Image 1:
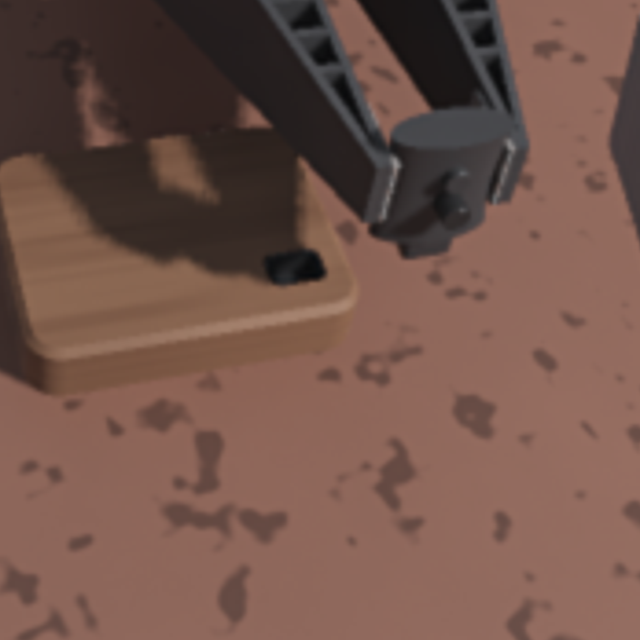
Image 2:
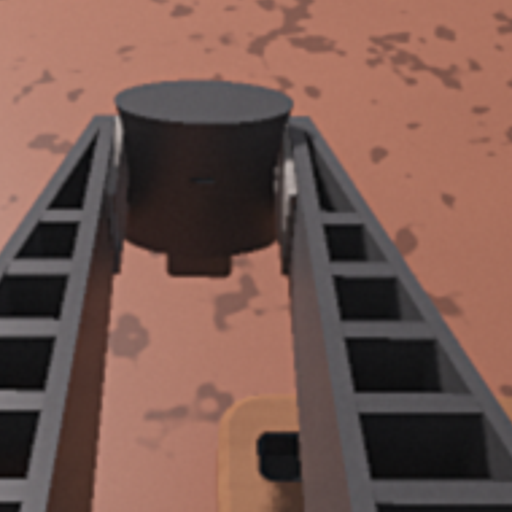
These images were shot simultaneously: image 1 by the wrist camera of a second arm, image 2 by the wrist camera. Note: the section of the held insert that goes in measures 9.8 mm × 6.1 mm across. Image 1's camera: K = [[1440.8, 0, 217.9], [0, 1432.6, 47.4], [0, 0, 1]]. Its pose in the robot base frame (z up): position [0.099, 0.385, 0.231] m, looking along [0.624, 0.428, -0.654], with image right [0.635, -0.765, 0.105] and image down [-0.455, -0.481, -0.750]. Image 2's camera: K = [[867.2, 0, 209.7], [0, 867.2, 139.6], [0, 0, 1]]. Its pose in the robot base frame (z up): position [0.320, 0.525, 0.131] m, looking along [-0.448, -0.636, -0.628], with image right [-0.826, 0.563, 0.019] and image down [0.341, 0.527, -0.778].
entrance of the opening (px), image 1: [295, 267]
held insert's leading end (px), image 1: [420, 245]
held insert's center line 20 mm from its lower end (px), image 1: [442, 169]
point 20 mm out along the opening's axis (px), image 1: [309, 199]
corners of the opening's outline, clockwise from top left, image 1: [262, 257], [315, 249], [327, 277], [274, 285]
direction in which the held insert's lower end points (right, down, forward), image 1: [-0.09, 0.75, 0.65]
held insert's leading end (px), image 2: [199, 263]
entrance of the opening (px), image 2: [297, 456]
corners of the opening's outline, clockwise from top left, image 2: [259, 433], [331, 434], [337, 479], [261, 479]
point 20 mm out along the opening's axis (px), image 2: [309, 374]
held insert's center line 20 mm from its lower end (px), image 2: [202, 160]
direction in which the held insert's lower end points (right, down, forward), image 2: [-0.03, 0.77, 0.63]
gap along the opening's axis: 23.1 mm
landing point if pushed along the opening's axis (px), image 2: [197, 359]
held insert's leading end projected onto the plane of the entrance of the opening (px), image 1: [396, 323]

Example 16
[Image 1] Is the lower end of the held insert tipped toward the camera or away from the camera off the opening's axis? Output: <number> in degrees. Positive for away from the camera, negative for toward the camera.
0

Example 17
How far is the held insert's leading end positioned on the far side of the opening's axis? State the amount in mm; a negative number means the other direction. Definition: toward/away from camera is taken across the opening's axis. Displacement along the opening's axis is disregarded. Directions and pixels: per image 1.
-7.1

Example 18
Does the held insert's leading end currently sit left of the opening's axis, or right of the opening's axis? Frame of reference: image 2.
left

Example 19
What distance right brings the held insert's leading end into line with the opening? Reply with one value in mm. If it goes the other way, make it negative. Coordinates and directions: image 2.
16.7

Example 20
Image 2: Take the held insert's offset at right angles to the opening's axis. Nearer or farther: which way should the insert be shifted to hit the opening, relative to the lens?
Nearer

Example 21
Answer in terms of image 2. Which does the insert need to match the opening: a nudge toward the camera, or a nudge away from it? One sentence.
It needs a nudge toward the camera.
